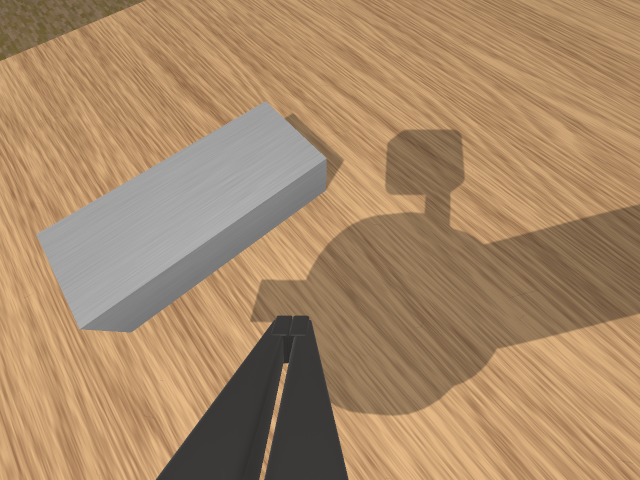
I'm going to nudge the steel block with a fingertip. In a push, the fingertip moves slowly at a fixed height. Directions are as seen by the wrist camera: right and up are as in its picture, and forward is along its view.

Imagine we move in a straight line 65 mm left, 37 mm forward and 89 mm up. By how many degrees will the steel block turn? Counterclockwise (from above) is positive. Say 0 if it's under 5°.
34

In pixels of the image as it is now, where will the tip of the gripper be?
[195, 165]

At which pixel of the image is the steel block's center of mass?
[203, 209]

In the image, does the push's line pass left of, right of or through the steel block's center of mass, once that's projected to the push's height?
Right of it
